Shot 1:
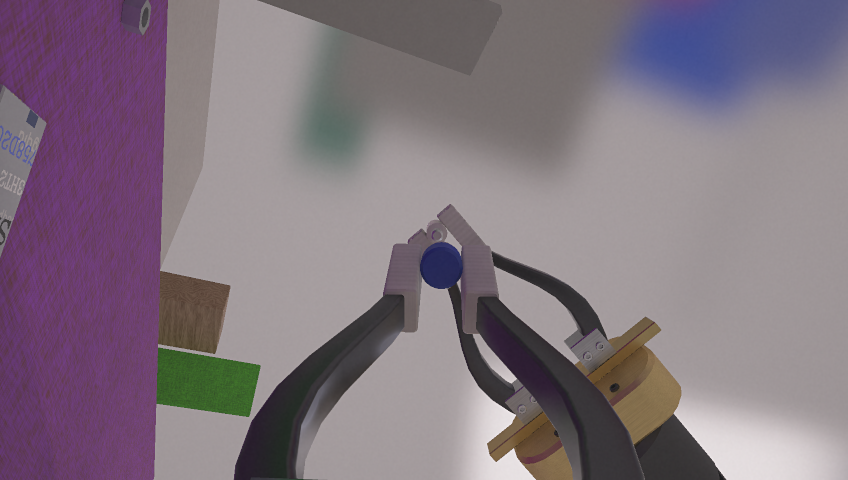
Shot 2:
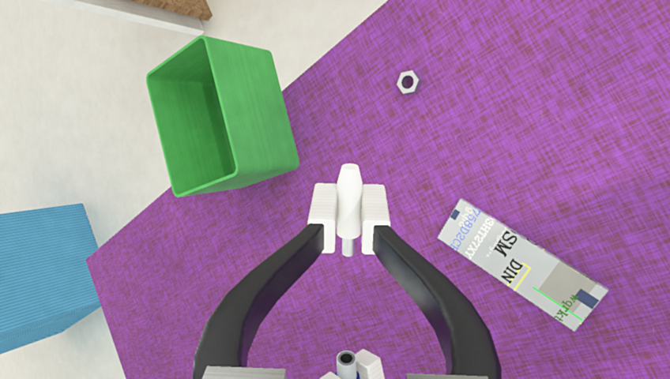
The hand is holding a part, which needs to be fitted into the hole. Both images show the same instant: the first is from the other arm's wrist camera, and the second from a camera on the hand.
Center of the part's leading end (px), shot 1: (437, 235)
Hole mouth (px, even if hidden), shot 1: (441, 255)
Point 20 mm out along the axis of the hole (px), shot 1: (441, 247)
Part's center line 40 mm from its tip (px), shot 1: (435, 228)
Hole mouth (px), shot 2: (346, 358)
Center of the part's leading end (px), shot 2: (348, 254)
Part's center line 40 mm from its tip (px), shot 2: (350, 169)
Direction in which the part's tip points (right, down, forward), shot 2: [0.00, 0.90, 0.43]
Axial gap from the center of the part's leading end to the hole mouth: 61.3 mm
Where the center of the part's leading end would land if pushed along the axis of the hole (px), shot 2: (350, 357)
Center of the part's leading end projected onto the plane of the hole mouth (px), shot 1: (435, 258)

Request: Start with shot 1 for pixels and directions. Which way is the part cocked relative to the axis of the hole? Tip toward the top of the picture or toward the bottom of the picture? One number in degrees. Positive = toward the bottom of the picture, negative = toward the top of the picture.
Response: -1

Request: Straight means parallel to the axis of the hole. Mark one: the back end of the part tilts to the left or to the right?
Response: left

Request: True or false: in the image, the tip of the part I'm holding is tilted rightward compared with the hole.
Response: True

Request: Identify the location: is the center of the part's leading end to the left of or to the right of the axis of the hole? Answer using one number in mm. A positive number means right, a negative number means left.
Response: -2.2

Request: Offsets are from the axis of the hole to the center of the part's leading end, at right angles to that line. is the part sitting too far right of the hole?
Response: no

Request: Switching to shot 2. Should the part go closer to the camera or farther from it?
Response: Closer

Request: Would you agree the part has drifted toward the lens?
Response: No

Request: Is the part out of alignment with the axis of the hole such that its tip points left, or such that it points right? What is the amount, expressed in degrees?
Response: Left, 2 degrees

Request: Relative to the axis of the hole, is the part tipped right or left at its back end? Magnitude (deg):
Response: Right, 2 degrees
